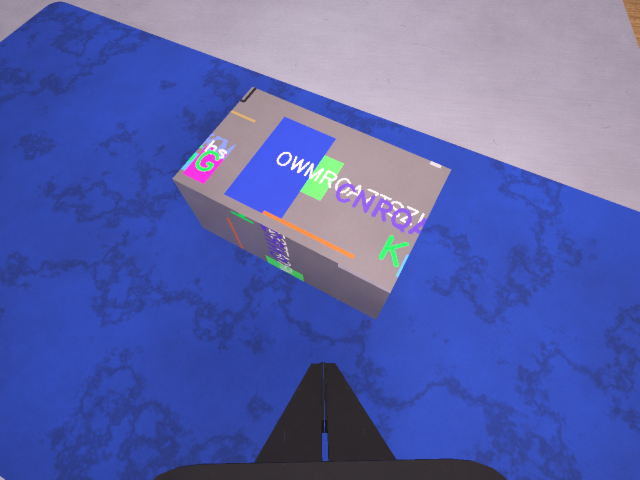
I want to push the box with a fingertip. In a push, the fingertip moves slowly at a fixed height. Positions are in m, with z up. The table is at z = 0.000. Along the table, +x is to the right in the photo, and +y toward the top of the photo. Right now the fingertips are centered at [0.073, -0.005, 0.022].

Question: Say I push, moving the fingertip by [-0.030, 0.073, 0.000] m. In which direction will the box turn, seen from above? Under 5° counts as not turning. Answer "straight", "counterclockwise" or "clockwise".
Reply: clockwise

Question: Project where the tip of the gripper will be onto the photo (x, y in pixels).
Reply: [260, 209]
